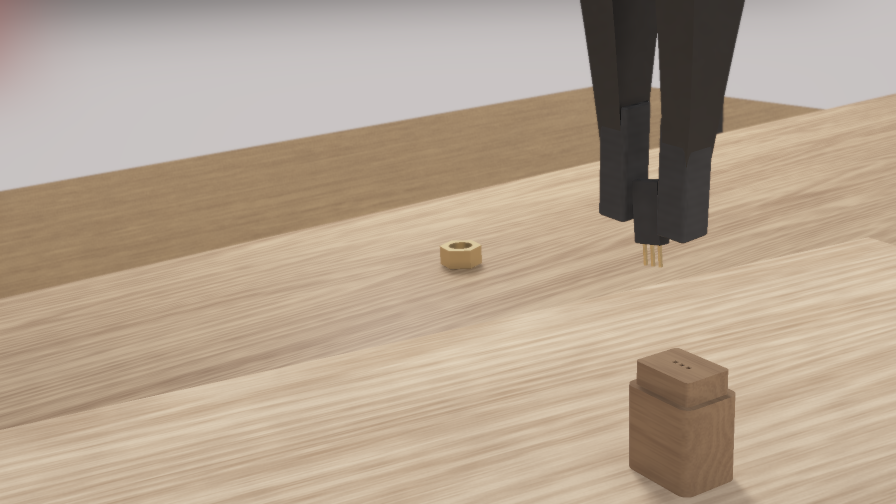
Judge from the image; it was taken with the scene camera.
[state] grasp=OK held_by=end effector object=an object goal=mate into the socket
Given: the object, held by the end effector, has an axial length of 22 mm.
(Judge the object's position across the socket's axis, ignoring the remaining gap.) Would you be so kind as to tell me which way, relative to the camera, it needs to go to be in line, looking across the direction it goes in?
Away from the camera
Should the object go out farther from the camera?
Yes
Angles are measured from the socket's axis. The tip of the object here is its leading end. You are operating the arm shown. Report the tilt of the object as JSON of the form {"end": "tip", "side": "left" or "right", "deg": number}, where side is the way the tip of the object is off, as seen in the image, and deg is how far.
{"end": "tip", "side": "right", "deg": 3}
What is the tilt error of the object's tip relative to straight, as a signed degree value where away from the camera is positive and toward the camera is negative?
-7°
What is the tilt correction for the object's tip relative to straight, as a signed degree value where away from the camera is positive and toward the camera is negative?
+7°
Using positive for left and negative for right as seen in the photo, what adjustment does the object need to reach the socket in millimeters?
-8 mm
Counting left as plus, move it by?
-8 mm
